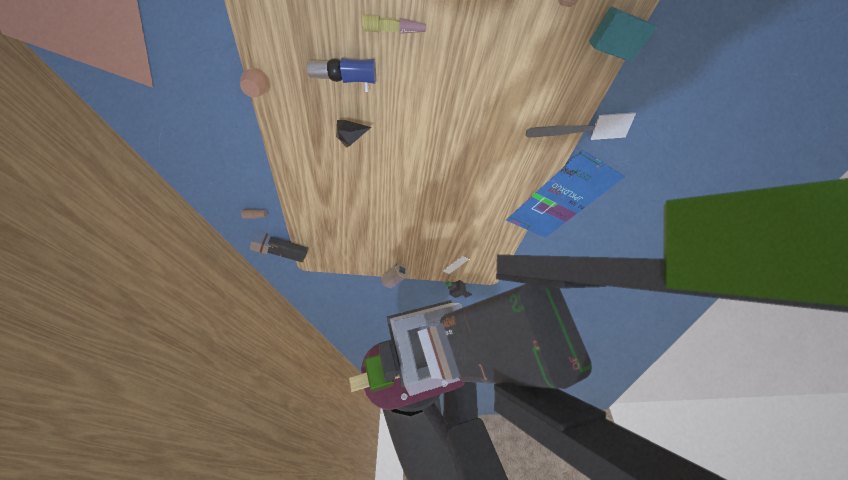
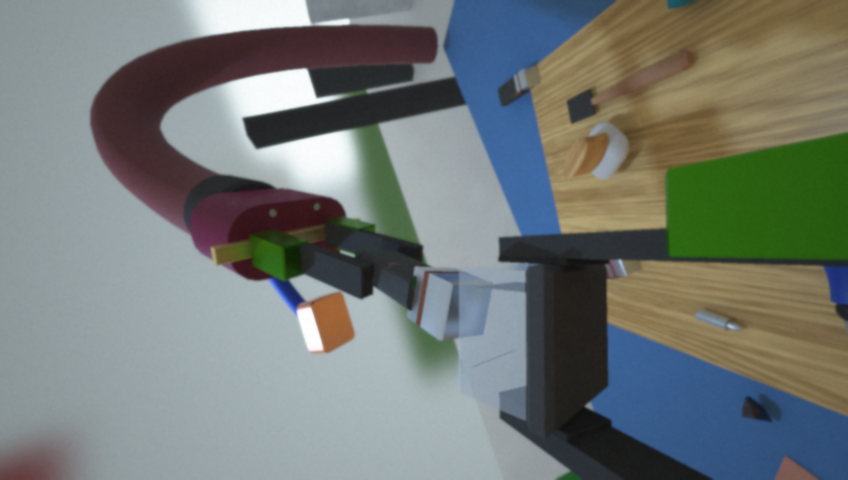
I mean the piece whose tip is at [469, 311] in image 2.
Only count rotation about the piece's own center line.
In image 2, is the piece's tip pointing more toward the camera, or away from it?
toward
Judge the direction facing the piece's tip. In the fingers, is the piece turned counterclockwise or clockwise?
clockwise
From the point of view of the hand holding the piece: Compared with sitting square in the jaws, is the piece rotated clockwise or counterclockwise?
counterclockwise
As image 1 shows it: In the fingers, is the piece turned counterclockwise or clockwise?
counterclockwise
